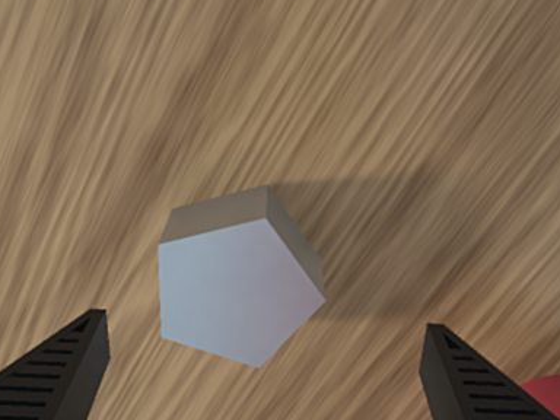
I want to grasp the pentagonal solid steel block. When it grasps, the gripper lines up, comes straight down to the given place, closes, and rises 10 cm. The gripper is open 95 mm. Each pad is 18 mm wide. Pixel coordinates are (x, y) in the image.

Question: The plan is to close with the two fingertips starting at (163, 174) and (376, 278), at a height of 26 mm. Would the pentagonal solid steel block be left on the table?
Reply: Yes.
